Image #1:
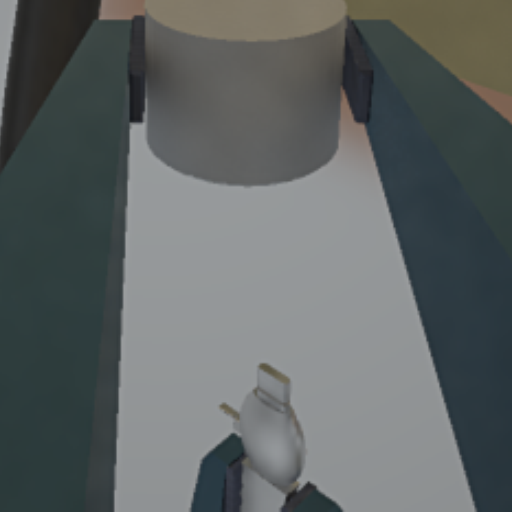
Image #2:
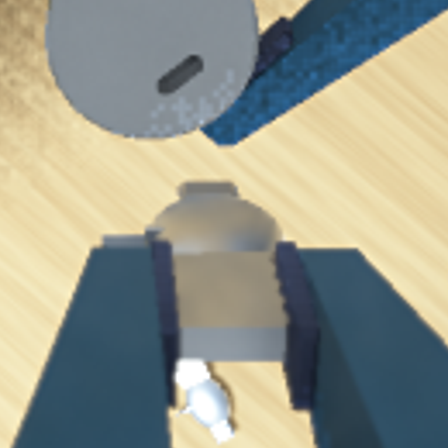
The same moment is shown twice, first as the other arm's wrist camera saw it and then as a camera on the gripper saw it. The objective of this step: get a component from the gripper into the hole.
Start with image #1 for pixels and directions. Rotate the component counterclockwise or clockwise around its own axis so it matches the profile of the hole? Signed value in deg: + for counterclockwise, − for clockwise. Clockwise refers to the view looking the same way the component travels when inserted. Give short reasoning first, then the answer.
Across its tip, its midline runs from [259, 363] to [289, 383]
Matched to the hole, that would run from [270, 359] to [278, 386]
So it's rolled about 38° clockwise
Answer: 38

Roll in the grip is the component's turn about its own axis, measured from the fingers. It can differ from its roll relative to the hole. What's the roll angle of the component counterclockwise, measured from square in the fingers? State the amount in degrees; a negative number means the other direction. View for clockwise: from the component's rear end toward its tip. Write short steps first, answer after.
Across its tip, its midline runs from [259, 363] to [289, 383]
Square in the fingers, that would run from [258, 363] to [290, 382]
So it's rolled about 1° counterclockwise
Answer: 1

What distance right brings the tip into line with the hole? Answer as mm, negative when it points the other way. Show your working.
Tip at [274, 373], hole at [281, 137]
Gap along the axis ≈ 36.5 mm
Pushed straight in, it lands at [283, 141]
Its miss has a component of 2.0 px right
Scale that way ≈ 7.84 px/mm
Offset = 2.0 / 7.84 = 0.3 mm
Answer: -0.3

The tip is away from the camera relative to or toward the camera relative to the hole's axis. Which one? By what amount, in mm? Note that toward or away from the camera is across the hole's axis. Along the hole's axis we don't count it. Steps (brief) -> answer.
Image #1: tip at [274, 373], hole at [281, 137]
Image #2: tip at [207, 188], hole at [179, 75]
Let g be the gap along the axis, d the offset away from image #1's camera, and s the offset to the right in image #1
s ≈ 0.3 mm
In image #1 it looks 32.8 mm out along the axis: 0.89 g - 0.46 d = 32.8
In image #2 it looks 10.8 mm out along the axis: 0.31 g + 0.66 d + 0.69 s = 10.8
Solving: g = 36.3 mm, d = -1.0 mm
Answer: Toward, 1.0 mm
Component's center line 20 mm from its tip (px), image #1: [269, 483]
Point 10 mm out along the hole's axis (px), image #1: [278, 204]
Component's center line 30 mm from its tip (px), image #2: [231, 337]
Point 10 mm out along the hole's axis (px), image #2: [183, 103]
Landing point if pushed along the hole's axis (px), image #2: [187, 68]
